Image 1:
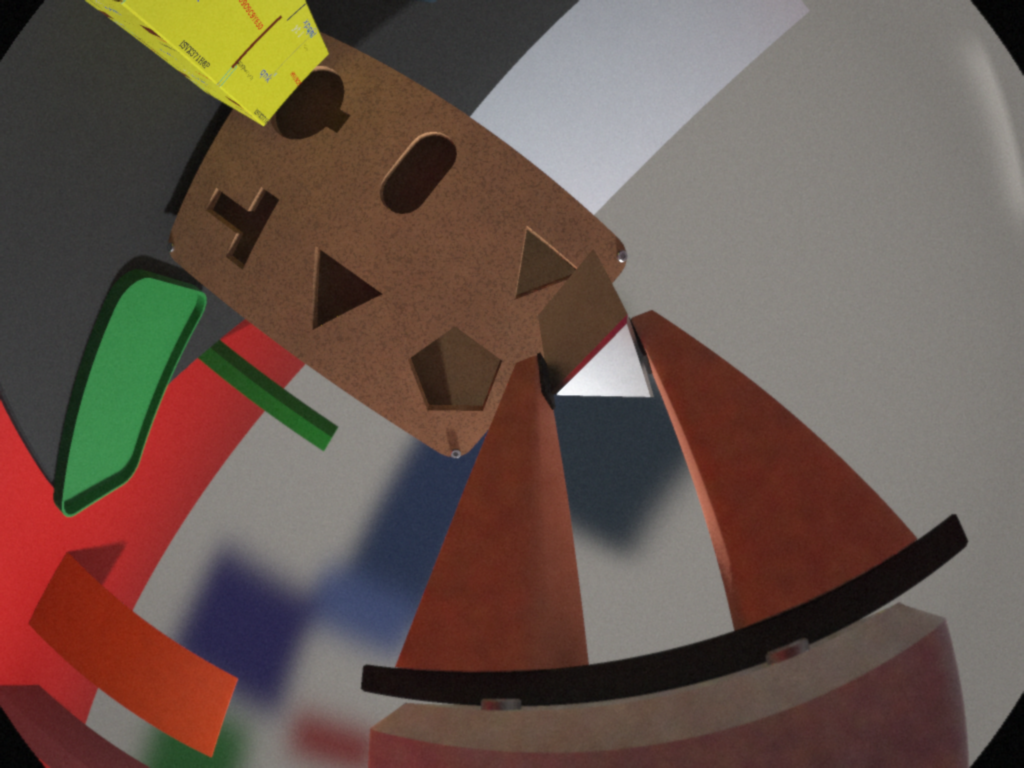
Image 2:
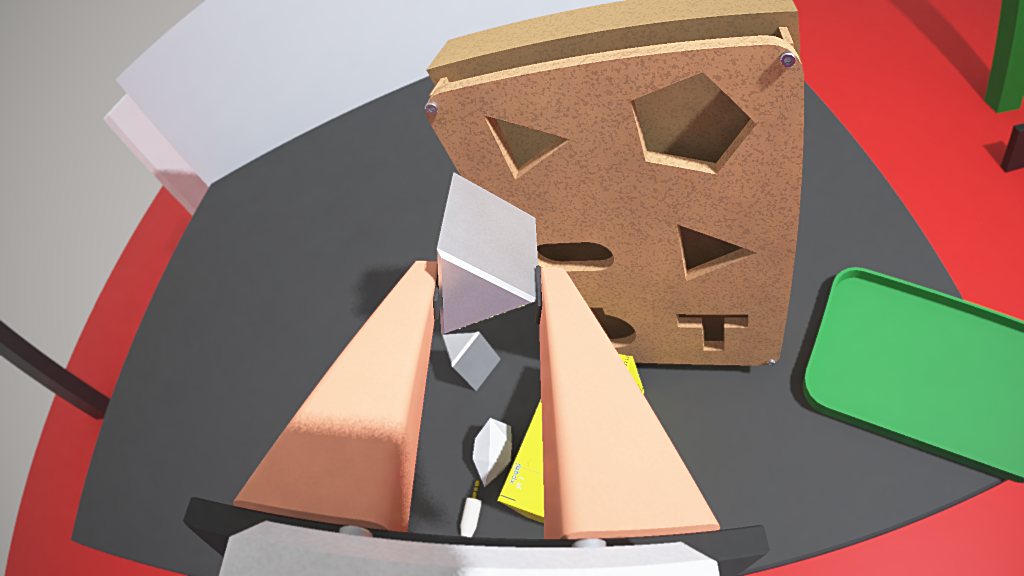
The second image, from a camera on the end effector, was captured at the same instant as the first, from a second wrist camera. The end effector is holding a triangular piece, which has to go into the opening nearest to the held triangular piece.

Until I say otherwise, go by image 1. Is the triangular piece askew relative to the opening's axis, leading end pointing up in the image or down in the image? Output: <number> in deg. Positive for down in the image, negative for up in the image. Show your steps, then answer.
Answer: Leading end at (584, 294)
30 mm back along its center line: (602, 345)
If it were straight, that would be at (614, 311)
The difference has a component of 36.7 px down in the image
At about 3.46 px/mm, that's 36.7 / 3.46 = 10.6 mm
Its rear end leans asin(10.6 / 30) = 21° that way, so its leading end points up in the image
=> -21
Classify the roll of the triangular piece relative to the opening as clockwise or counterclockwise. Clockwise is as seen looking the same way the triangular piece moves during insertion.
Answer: Clockwise
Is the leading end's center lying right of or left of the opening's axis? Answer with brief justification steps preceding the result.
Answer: Leading end at (584, 294), opening at (541, 266)
Gap along the axis ≈ 46.8 mm
Pushed straight in, it lands at (556, 279)
Its miss has a component of 14.6 px right
Scale that way ≈ 2.1 px/mm
Offset = 14.6 / 2.1 = 7.0 mm
=> Right
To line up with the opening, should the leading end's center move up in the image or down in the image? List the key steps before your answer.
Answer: Leading end at (584, 294), opening at (541, 266)
Gap along the axis ≈ 46.8 mm
Pushed straight in, it lands at (556, 279)
Its miss has a component of 13.2 px down in the image
Scale that way ≈ 2.11 px/mm
Offset = 13.2 / 2.11 = 6.3 mm
=> Up
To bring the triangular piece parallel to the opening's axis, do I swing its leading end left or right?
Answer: Left
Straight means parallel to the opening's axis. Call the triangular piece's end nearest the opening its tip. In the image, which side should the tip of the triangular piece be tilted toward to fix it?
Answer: Left
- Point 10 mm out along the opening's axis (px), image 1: (545, 267)
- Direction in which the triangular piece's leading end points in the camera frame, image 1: [-0.01, -0.68, 0.73]
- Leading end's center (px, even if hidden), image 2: (481, 213)
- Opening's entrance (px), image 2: (522, 145)
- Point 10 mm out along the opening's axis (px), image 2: (516, 161)
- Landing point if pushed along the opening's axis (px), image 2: (515, 127)
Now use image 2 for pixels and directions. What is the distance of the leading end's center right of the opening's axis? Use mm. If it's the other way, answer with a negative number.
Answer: -5.2
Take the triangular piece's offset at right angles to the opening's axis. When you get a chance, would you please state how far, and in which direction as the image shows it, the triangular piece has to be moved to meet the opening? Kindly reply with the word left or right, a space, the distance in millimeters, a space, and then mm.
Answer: right 5.2 mm
